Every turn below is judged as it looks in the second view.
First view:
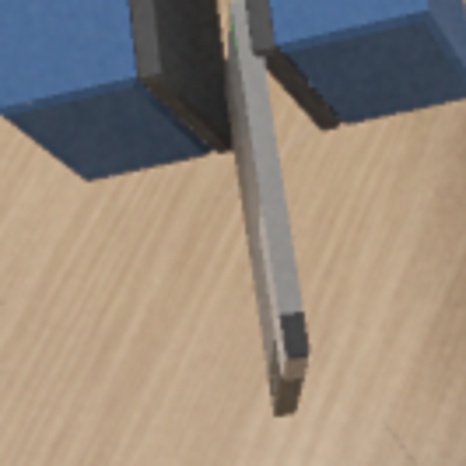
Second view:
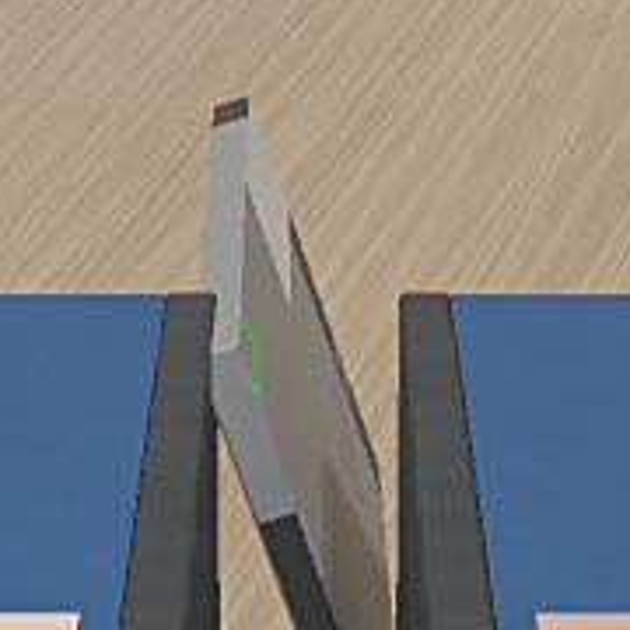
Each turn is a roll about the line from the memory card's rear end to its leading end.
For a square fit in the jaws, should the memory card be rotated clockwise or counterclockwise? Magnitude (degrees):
clockwise, 18.3°
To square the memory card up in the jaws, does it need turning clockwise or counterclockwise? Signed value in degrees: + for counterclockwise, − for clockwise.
-18.3
